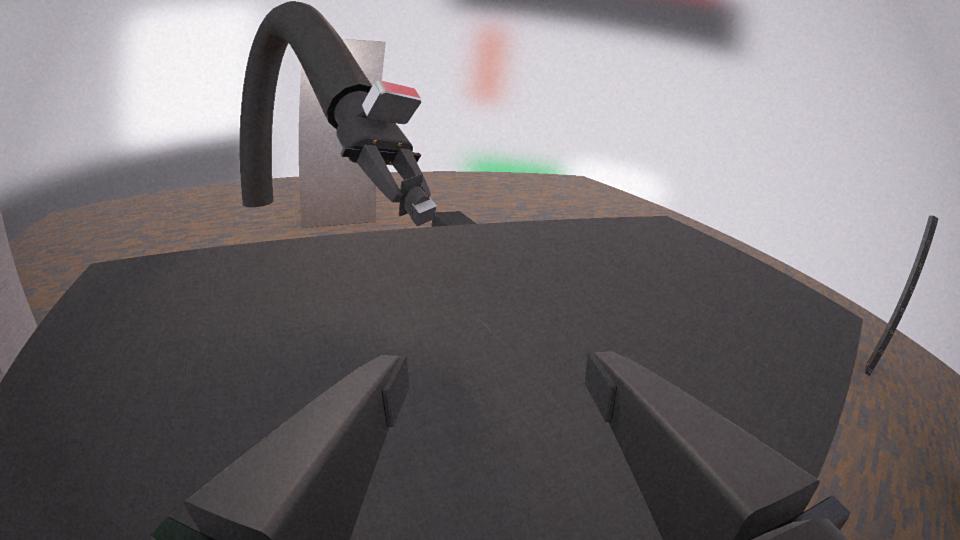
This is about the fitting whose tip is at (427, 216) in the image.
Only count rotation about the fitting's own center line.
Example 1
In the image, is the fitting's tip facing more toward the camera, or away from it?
toward
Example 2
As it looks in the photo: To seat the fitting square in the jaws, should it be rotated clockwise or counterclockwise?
clockwise
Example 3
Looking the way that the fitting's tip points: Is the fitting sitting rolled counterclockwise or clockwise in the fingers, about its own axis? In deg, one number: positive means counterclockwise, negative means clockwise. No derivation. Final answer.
-23
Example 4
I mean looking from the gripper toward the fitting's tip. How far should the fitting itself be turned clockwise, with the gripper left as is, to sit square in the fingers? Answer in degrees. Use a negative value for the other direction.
-23
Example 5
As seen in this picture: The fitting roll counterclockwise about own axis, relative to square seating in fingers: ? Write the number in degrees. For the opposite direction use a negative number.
+23
